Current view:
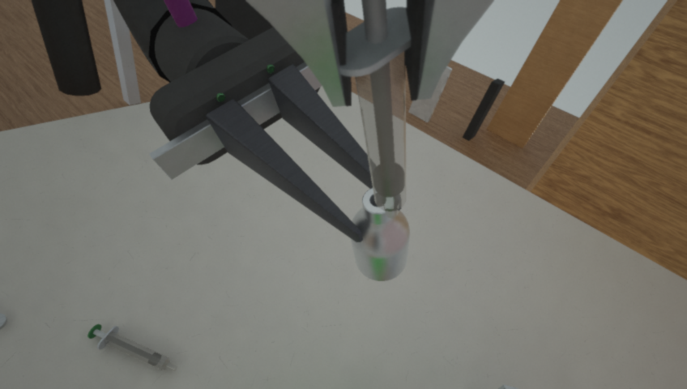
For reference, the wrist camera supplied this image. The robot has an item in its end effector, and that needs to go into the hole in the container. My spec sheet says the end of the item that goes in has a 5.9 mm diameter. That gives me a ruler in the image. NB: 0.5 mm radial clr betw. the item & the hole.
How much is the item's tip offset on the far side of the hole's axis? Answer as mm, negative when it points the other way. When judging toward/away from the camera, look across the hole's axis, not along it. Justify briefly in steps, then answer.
Tip at (391, 212), hole at (377, 199)
Gap along the axis ≈ 4.9 mm
Pushed straight in, it lands at (391, 219)
Its miss has a component of 19.4 px closer to the camera
Scale that way ≈ 2.14 px/mm
Offset = 19.4 / 2.14 = 9.1 mm
Answer: -9.1

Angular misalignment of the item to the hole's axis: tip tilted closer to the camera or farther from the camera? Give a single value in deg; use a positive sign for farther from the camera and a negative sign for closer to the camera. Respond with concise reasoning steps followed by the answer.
Tip at (391, 212)
50 mm back along its center line: (383, 119)
If it were straight, that would be at (392, 117)
The difference has a component of 1.2 px closer to the camera
At about 2.76 px/mm, that's 1.2 / 2.76 = 0.4 mm
Its back end leans asin(0.4 / 50) = 0° that way
Answer: 0
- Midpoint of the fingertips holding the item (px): (379, 80)
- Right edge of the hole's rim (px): (386, 199)
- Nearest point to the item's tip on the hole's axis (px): (377, 193)
